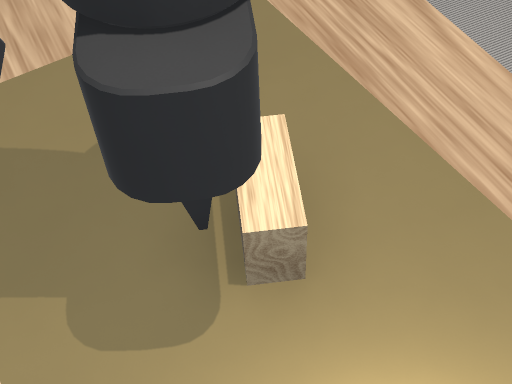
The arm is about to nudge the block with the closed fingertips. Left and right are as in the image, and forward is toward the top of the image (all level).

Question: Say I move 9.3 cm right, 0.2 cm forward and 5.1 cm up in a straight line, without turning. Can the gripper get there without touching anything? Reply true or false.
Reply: false
